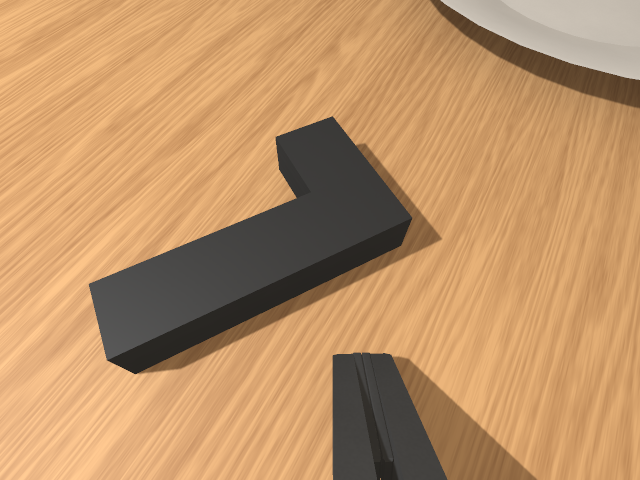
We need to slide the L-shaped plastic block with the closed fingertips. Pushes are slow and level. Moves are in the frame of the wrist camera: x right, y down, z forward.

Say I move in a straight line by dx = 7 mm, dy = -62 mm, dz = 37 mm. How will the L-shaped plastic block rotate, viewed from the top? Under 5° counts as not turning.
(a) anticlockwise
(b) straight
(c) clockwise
a

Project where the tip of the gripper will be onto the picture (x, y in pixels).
(368, 179)

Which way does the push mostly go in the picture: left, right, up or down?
up

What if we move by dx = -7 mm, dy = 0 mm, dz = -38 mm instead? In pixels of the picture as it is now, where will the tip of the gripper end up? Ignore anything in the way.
(346, 420)
